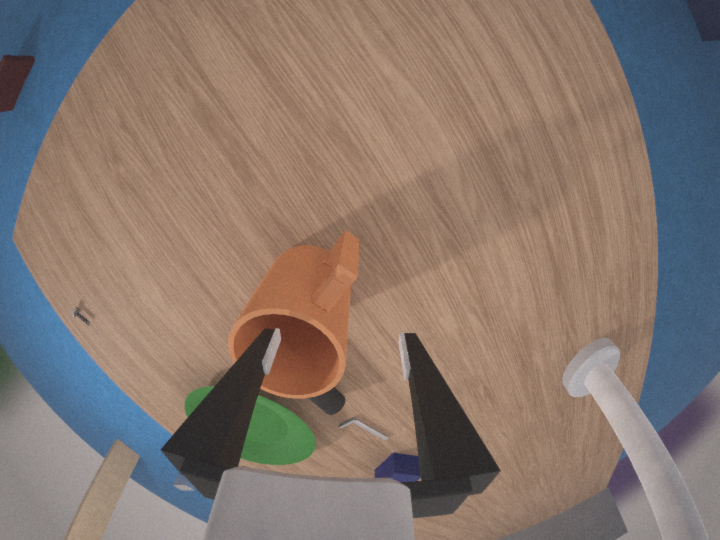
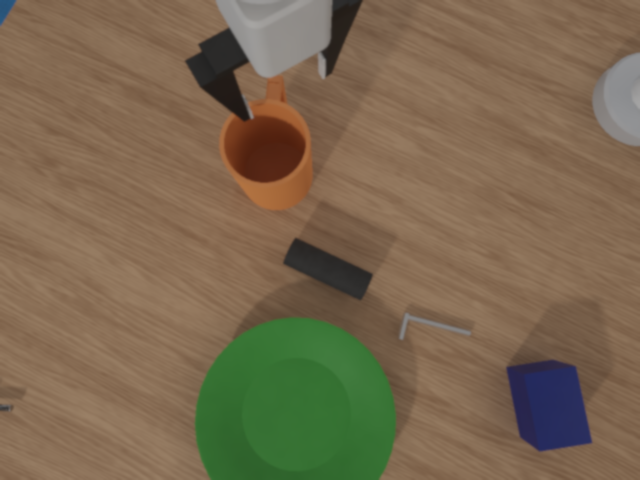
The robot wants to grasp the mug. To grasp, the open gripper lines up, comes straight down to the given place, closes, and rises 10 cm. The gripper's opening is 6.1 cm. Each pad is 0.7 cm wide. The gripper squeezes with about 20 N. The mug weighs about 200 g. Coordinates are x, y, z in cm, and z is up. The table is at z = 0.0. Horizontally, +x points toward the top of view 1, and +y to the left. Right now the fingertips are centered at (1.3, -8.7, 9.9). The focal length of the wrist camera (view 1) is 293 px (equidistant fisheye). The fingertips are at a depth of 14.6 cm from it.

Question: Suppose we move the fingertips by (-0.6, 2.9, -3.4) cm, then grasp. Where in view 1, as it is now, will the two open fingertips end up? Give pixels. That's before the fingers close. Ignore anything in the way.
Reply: (252, 307) and (346, 311)

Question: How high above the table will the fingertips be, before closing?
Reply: 6.4 cm

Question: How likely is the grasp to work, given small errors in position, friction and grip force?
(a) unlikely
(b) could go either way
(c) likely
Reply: a

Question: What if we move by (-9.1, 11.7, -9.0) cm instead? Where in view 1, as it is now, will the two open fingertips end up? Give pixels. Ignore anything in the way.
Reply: (207, 345) and (261, 350)

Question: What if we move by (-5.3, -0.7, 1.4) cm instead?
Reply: (302, 417) and (405, 420)
